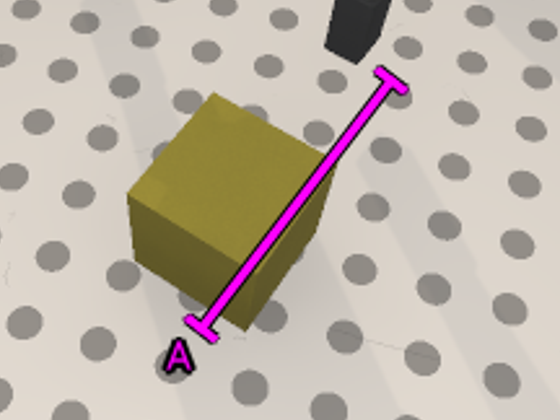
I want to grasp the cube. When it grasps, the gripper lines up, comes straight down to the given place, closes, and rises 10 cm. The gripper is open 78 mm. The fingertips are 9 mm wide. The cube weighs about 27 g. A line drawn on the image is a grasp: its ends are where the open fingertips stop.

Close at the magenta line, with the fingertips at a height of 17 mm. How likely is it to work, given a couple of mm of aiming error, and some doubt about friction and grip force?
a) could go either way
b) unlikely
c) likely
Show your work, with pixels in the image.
Open fingertips: (201, 328) and (391, 80)
Way in: clear.
The fingers overlap it by 14 mm from their tips.
Width at the pads: 31 mm
Once gripped, the pads press on it about 5° from head-on.
Weight: about 27 g
Center of mass: (229, 214), 12 mm horizontally from the middle of where it's gripped
The pads can hold that.
Answer: c
